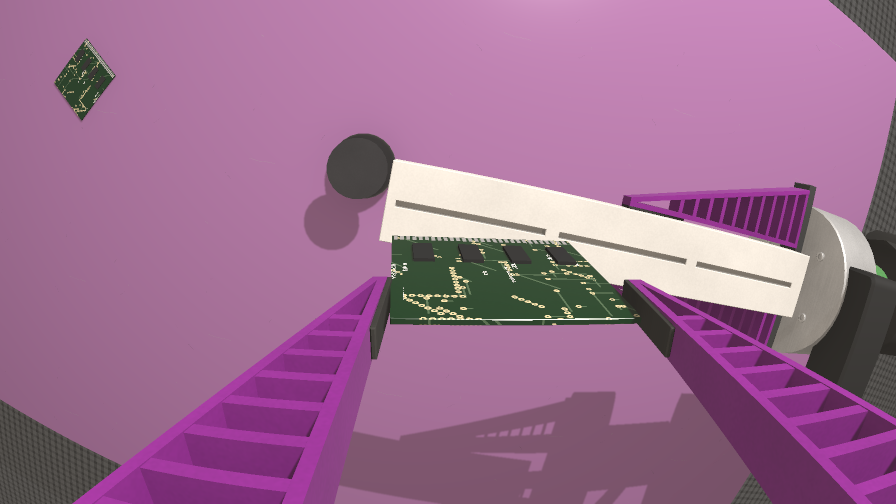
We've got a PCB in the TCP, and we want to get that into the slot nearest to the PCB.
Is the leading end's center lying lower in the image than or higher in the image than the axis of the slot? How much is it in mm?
lower, 3 mm
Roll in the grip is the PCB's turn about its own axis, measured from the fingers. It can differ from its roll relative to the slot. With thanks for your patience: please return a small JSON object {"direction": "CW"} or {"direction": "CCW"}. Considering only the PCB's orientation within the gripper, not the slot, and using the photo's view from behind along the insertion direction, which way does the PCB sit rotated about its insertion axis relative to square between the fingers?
{"direction": "CW"}
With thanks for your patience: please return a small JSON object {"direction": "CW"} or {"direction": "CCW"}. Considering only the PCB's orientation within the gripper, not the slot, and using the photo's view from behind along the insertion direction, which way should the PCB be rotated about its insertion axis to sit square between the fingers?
{"direction": "CCW"}
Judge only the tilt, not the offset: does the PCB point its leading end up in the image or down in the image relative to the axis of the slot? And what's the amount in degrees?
up, 7 degrees
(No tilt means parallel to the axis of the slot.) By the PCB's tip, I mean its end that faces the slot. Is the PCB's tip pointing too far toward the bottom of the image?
No
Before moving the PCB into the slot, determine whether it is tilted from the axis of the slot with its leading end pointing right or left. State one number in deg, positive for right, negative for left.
-4
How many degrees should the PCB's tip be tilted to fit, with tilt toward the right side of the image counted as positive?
4°
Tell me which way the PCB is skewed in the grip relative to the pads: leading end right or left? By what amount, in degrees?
left, 6 degrees
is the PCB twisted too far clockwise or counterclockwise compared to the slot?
counterclockwise
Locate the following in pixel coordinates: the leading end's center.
[482, 240]
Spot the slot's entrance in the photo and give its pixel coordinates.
[471, 218]
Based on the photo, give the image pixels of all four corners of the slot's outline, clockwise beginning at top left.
[396, 200], [545, 229], [544, 235], [395, 206]
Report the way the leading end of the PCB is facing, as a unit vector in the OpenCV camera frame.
[-0.10, -0.33, 0.94]
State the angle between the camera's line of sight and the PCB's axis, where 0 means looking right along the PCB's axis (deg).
20 degrees
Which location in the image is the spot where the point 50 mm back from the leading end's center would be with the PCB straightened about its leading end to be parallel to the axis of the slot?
[502, 280]
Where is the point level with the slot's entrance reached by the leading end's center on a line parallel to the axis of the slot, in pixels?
[474, 225]
